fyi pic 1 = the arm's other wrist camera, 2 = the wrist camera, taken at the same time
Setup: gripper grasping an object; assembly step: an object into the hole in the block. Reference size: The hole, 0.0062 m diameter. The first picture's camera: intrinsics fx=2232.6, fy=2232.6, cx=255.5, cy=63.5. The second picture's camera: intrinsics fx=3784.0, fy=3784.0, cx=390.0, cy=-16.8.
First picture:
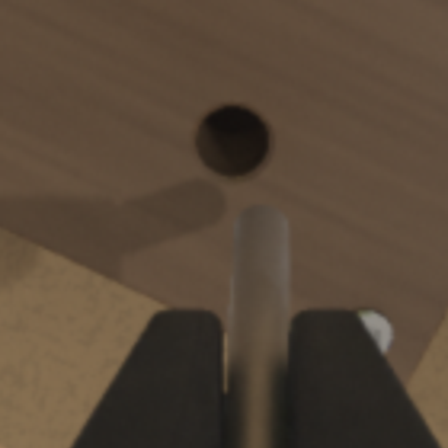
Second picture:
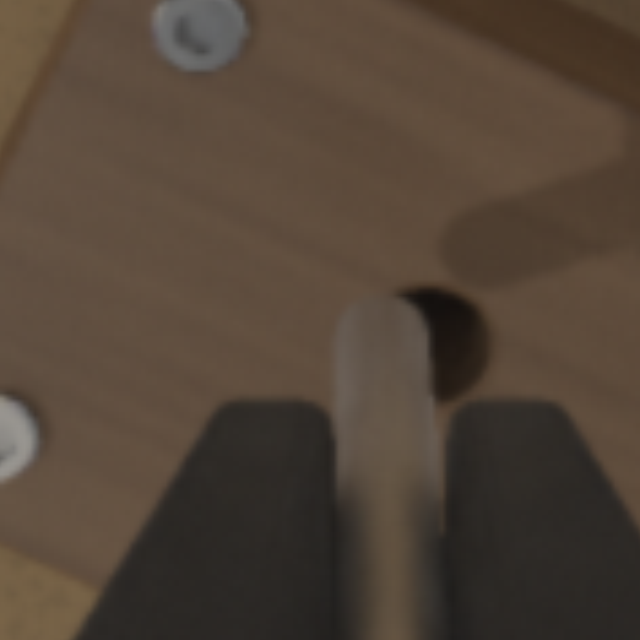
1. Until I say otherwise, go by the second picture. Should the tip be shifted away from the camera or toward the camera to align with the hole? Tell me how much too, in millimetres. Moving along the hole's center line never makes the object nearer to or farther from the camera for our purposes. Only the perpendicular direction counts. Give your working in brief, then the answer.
The second picture: tip at (381, 339), hole at (429, 349)
The first picture: tip at (261, 229), hole at (232, 142)
Let g be the gap along the axis, d the offset away from the second picture's camera, and s the offset to the right in the second picture
s ≈ -2.3 mm
In the second picture it looks -0.5 mm out along the axis: 0.33 g + 0.94 d + 0.02 s = -0.5
In the first picture it looks 6.8 mm out along the axis: 0.27 g - 0.96 d + 0.05 s = 6.8
Solving: g = 10.6 mm, d = -4.2 mm
Final answer: 4.2 mm away

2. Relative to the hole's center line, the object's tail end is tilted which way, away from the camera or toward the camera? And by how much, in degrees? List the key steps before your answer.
Tip at (381, 339)
30 mm back along its center line: (387, 542)
If it were straight, that would be at (379, 590)
The difference has a component of 47.1 px toward the camera
At about 24.05 px/mm, that's 47.1 / 24.05 = 2.0 mm
Its tail end leans asin(2.0 / 30) = 4° that way, so its tip points away from the camera
Final answer: 4° toward
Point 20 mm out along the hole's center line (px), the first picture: (229, 215)
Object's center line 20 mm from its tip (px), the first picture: (258, 334)
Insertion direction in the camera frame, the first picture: [0.00, -0.23, 0.97]
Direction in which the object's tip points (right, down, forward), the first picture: [0.01, -0.30, 0.95]
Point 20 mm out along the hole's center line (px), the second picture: (434, 496)
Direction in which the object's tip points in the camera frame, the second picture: [-0.01, -0.17, 0.99]
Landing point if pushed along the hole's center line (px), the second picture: (381, 269)
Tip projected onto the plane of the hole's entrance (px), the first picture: (261, 190)
